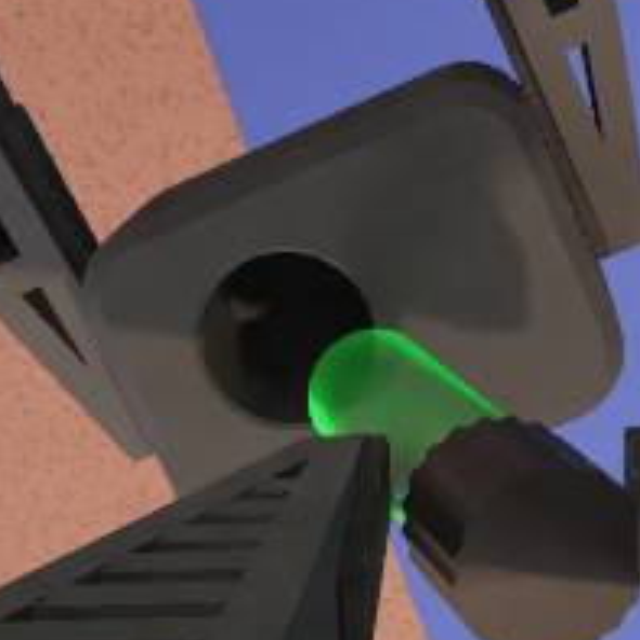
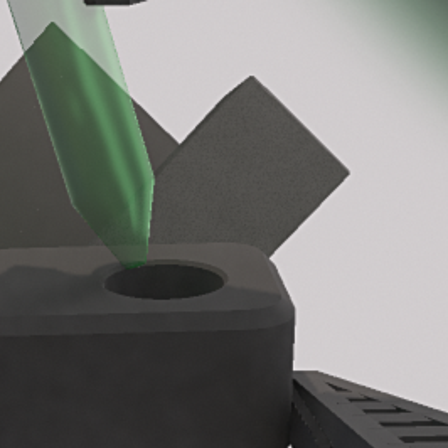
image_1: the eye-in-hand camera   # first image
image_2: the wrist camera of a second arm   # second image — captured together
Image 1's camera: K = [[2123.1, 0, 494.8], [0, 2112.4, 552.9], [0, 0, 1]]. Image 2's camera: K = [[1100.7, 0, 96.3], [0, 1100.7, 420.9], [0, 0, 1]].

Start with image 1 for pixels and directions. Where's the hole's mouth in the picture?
[287, 339]
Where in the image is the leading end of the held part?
[340, 362]
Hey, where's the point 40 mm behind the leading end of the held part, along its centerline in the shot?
[504, 519]
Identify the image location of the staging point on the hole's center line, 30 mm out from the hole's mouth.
[248, 427]
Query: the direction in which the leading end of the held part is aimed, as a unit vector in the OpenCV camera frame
[-0.33, -0.34, 0.88]
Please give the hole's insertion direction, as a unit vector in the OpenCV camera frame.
[-0.01, -0.30, 0.96]
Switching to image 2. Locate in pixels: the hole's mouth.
[163, 278]
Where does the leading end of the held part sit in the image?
[135, 265]
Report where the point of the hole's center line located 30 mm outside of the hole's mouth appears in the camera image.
[162, 11]
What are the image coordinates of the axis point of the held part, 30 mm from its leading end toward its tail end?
[59, 18]
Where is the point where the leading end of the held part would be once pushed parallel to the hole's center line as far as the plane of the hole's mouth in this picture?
[135, 270]
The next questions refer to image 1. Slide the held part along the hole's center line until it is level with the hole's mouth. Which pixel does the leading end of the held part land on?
[341, 361]
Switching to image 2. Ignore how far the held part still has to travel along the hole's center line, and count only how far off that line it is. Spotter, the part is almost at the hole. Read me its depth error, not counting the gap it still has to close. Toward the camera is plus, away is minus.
-3.3 mm
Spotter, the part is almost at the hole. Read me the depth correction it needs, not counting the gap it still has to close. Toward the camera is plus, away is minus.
+3.3 mm
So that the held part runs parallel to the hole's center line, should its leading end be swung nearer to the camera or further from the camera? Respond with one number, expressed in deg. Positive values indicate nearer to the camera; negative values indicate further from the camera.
-11
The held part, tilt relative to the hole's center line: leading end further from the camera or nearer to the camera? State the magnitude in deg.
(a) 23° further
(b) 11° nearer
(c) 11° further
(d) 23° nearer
b
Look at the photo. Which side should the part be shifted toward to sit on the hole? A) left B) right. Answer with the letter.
B
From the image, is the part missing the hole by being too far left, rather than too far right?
Yes
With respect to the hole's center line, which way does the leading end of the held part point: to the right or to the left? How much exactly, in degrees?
Right, 16°
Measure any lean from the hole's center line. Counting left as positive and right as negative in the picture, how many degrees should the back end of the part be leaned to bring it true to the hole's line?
-16°
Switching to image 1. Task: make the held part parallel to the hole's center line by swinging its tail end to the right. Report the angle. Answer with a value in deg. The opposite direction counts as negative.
-19
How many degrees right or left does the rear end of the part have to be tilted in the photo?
19° left.
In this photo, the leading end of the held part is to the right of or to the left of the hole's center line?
Right
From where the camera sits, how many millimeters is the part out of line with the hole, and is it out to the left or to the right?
4.3 mm, to the right
